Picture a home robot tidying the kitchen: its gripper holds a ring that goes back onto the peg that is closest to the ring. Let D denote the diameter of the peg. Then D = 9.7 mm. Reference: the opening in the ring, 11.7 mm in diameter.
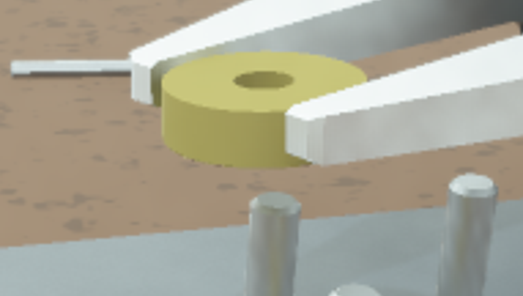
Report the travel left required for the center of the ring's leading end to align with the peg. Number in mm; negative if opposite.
-3.4

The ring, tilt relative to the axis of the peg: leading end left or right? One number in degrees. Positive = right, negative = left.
4

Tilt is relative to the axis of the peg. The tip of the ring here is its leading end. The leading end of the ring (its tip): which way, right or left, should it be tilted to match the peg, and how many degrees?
Left, 4°

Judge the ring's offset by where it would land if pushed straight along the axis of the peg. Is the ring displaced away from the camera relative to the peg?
Yes

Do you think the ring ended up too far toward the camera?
No

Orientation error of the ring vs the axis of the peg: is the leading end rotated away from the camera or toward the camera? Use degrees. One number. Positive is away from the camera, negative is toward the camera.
-4

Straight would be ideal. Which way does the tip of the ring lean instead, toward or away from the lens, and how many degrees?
Toward the lens, 4°
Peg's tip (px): (276, 199)
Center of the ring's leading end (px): (263, 136)
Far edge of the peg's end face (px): (276, 192)
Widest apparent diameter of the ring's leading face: 202 px
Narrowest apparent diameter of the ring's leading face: 64 px
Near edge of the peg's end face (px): (275, 207)
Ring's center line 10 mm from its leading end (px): (264, 83)
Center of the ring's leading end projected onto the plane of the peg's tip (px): (259, 192)
